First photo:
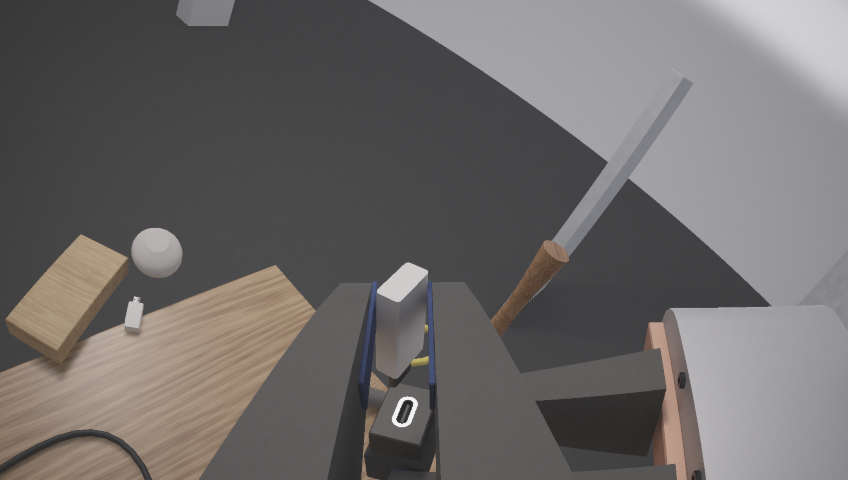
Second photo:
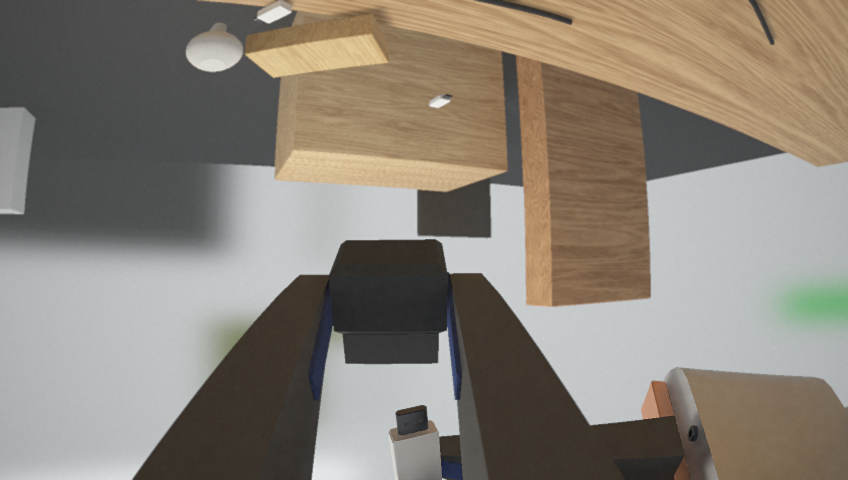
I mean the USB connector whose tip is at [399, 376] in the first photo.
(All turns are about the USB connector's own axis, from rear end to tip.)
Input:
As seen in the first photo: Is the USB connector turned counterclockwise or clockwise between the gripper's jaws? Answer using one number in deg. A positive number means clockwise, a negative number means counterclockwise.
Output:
31
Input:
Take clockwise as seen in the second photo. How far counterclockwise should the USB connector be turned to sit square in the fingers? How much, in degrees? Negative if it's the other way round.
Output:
-31
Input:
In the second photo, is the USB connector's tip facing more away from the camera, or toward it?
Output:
toward
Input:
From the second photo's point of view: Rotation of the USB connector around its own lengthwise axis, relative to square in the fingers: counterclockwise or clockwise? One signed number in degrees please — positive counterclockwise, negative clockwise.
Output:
31
